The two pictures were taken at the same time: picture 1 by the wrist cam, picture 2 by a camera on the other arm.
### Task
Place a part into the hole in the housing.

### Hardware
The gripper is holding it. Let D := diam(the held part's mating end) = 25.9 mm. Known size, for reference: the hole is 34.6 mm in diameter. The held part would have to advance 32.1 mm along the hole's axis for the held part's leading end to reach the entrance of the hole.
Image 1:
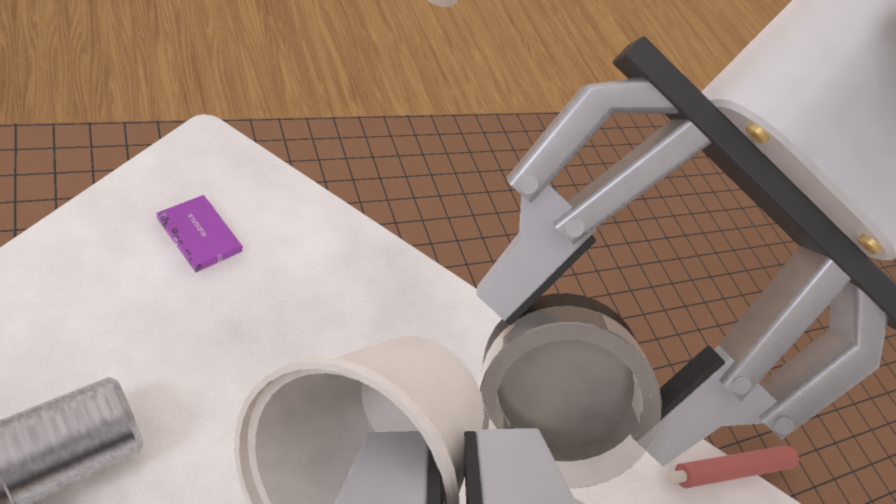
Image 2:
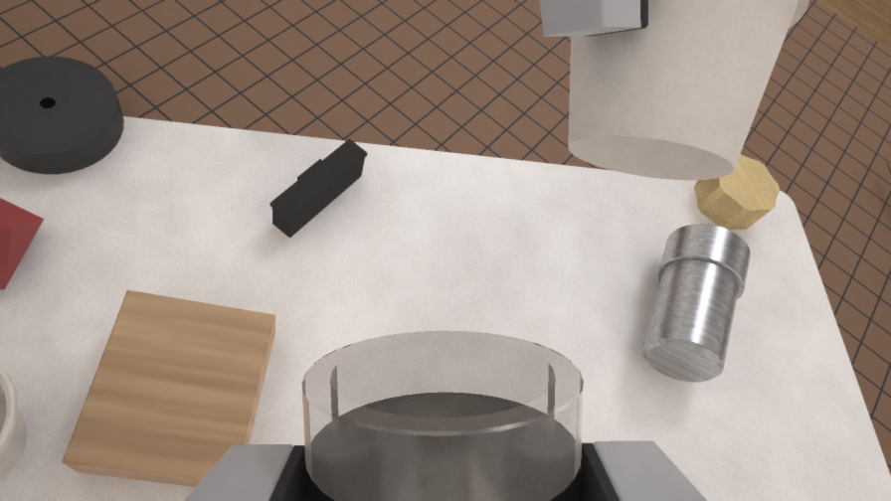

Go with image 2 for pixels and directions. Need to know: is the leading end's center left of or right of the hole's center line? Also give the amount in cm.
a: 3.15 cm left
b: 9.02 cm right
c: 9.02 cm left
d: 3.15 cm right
d

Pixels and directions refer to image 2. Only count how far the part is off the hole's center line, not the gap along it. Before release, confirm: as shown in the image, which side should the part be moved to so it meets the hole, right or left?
Left

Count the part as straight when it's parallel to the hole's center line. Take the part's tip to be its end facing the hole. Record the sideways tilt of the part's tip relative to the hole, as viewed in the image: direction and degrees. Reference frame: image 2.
Left, 10°

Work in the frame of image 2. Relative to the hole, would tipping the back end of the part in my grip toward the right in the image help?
No

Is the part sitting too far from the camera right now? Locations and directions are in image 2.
Yes

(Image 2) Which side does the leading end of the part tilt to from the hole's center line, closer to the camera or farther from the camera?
Closer

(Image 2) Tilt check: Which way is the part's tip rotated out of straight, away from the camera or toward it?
The tip is rotated 14° toward the camera.
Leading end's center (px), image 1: (419, 401)
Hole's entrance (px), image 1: (568, 408)
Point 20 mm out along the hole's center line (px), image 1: (576, 452)
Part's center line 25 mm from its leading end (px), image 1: (348, 471)
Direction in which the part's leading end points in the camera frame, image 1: [0.39, -0.21, 0.90]
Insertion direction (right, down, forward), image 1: [0.10, -0.22, 0.97]
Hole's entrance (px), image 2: (442, 370)
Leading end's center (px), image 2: (647, 159)
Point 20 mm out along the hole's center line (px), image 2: (441, 243)
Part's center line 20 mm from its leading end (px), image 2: (670, 41)
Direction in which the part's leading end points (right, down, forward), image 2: [-0.20, 0.98, -0.04]
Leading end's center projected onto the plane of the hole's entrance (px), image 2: (638, 349)
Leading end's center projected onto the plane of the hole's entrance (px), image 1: (438, 340)

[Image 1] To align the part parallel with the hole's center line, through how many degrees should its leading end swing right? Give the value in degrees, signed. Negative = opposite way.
-17

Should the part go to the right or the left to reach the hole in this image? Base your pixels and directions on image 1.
The right

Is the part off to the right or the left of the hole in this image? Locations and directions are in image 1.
The left
